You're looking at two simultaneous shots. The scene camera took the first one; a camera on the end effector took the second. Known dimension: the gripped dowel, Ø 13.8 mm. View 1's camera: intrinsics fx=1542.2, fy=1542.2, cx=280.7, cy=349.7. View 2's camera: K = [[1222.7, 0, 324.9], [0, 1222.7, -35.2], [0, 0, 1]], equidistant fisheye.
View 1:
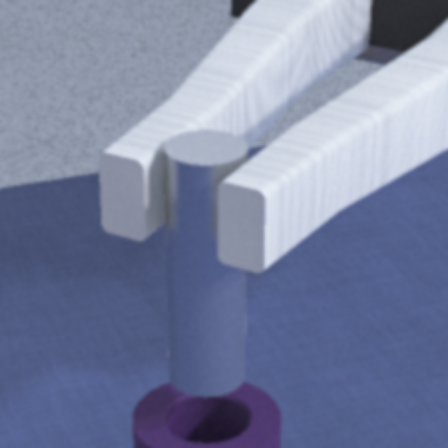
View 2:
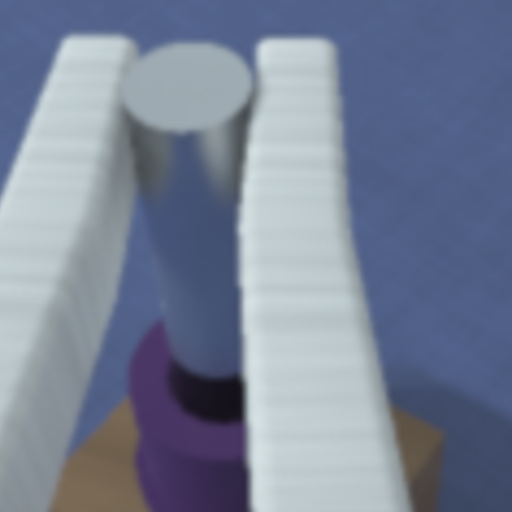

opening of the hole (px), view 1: (206, 416)
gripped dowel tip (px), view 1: (206, 375)
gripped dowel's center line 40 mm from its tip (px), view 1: (206, 174)
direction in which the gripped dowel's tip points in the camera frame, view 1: [-0.02, 0.85, 0.53]
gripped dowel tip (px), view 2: (220, 333)
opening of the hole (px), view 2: (226, 374)
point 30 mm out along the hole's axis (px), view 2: (206, 235)
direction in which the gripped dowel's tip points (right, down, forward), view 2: [0.02, 0.80, 0.61]
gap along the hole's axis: 9.3 mm
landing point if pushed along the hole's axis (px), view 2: (225, 372)
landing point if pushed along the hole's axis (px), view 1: (206, 417)
